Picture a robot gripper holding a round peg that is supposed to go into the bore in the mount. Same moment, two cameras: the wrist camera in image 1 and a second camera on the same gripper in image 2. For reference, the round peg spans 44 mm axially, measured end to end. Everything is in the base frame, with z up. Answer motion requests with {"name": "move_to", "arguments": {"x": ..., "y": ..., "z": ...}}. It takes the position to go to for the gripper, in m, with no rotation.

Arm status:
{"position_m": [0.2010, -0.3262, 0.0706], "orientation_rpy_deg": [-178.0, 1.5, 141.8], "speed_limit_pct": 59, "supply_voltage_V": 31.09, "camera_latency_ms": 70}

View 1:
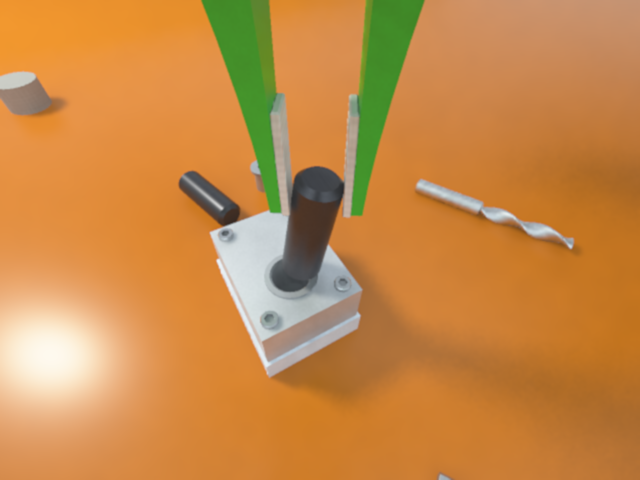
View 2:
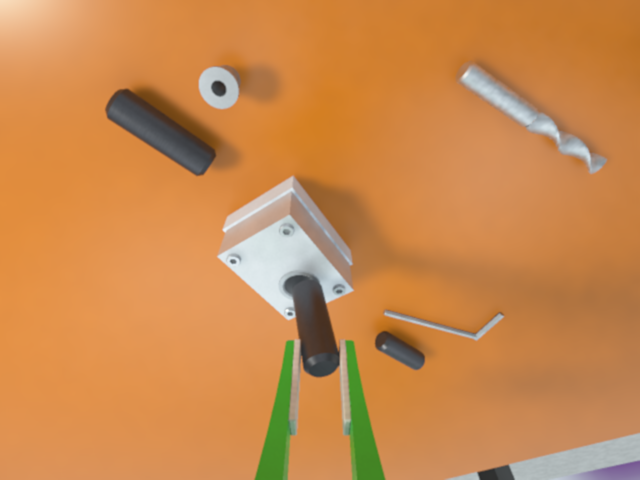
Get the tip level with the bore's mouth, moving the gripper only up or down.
{"name": "move_to", "arguments": {"x": 0.2010, "y": -0.3262, "z": 0.0678}}
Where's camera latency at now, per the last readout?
70 ms
